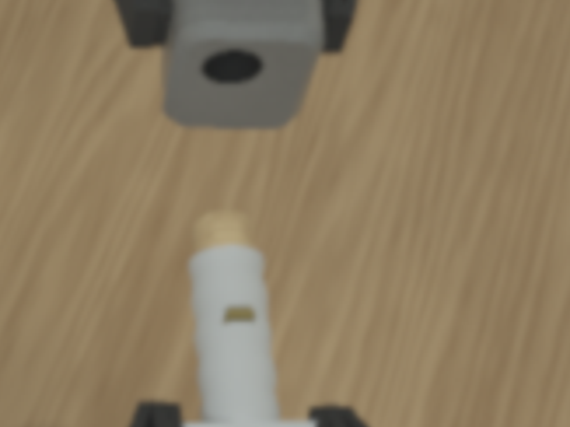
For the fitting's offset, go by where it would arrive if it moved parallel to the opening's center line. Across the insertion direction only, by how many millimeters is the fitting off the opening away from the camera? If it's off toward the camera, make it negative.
+4 mm
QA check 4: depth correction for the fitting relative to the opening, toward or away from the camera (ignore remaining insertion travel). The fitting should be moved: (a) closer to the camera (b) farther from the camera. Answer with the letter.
a
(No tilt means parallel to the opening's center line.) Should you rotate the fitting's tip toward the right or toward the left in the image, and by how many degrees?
Toward the right, 2°
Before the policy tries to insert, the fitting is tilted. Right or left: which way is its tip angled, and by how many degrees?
Left, 2 degrees
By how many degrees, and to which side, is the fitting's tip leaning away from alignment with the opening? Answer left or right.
2 degrees, left
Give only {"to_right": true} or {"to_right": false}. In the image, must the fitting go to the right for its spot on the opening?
{"to_right": true}
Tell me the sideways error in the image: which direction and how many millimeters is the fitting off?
Left, 3 mm
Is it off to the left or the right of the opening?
left
